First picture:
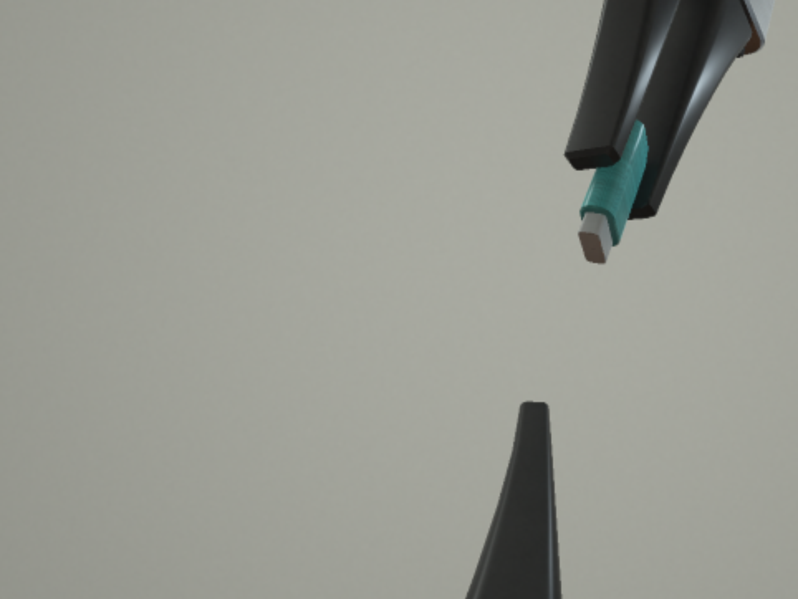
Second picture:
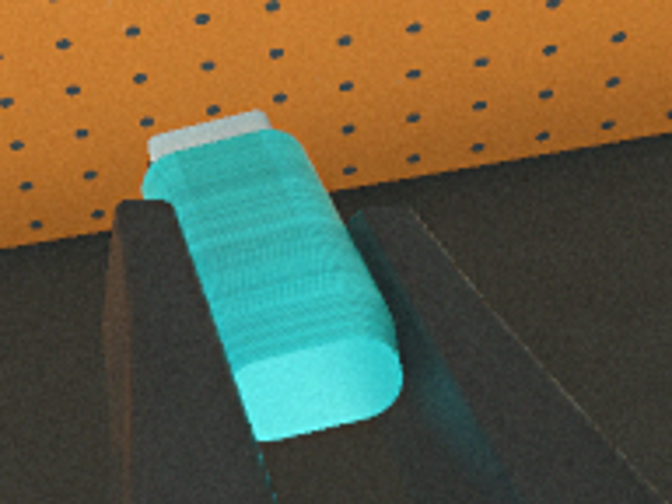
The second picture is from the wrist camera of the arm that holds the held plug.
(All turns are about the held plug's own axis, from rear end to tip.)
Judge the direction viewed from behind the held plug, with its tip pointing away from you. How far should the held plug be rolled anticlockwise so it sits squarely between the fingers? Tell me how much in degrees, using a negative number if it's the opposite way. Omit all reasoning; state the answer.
-18

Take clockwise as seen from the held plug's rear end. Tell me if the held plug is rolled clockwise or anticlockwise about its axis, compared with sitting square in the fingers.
Anticlockwise

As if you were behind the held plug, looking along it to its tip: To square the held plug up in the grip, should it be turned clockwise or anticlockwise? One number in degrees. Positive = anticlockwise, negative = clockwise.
-18

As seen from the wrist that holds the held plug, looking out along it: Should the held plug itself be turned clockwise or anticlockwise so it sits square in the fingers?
Clockwise
